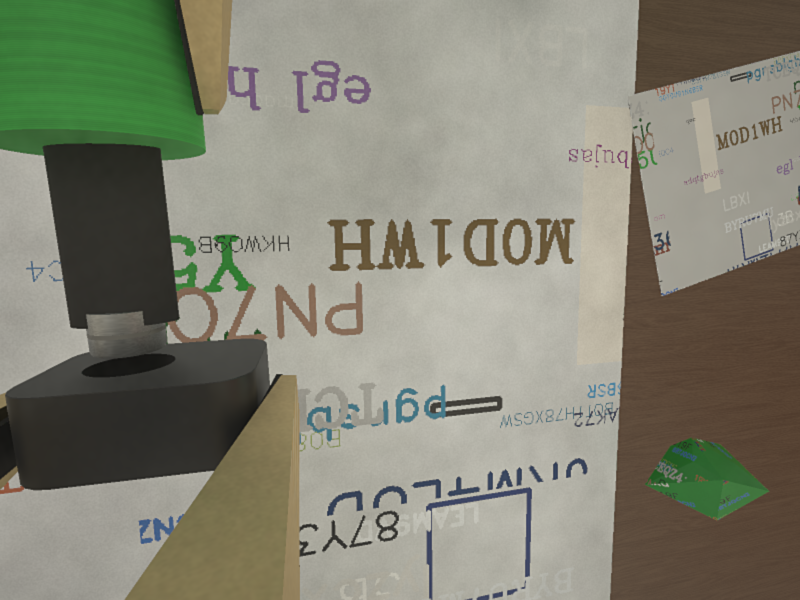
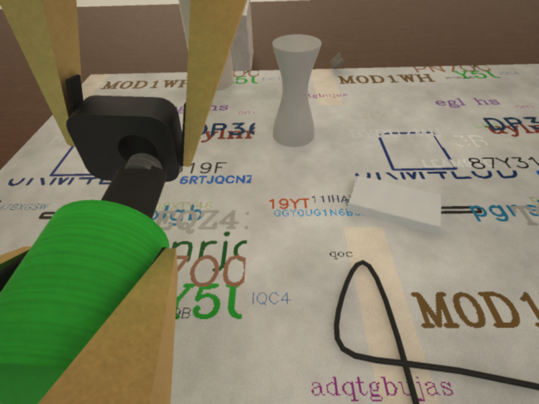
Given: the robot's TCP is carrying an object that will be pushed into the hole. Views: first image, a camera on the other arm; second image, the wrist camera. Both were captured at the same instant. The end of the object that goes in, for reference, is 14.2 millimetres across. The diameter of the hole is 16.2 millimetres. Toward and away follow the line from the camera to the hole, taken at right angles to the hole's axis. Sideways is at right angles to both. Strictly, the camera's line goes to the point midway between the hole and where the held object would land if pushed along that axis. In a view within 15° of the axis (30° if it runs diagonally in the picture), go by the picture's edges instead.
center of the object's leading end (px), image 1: (130, 349)
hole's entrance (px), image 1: (130, 364)
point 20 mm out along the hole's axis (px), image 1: (118, 264)
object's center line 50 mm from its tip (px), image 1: (96, 98)
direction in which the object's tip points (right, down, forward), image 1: [0.03, 0.99, 0.17]
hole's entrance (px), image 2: (137, 151)
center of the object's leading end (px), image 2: (145, 165)
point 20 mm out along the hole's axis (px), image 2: (122, 182)
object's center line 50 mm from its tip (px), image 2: (102, 262)
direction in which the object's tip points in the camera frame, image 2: [-0.02, -0.70, 0.72]
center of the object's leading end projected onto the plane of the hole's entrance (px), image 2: (147, 163)
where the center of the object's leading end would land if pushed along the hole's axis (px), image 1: (131, 357)
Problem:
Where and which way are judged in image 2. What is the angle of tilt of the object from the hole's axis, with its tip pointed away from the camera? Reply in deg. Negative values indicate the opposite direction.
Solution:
1
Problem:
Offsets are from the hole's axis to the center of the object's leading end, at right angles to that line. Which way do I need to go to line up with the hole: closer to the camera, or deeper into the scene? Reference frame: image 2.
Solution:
Closer to the camera.
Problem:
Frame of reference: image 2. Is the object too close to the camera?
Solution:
No.
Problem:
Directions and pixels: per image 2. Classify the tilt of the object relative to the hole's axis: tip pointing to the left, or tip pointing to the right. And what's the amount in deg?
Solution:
right, 1°
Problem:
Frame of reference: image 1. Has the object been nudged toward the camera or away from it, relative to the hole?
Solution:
Away from it
